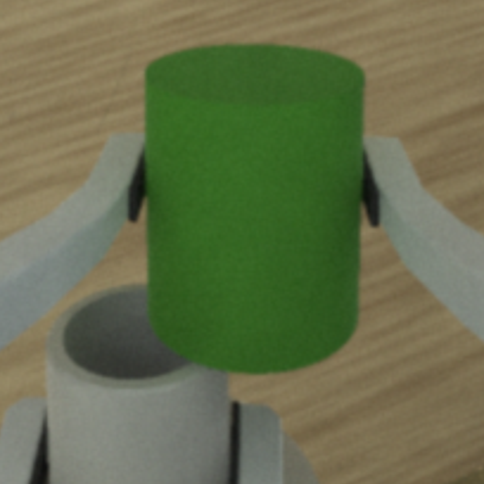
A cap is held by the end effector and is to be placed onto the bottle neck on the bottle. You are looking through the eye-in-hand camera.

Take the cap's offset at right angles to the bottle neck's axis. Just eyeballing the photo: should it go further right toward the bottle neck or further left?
It should go further left.
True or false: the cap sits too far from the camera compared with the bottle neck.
True
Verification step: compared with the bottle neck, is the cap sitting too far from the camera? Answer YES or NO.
YES
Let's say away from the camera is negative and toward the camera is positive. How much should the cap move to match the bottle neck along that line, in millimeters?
+4.3 mm
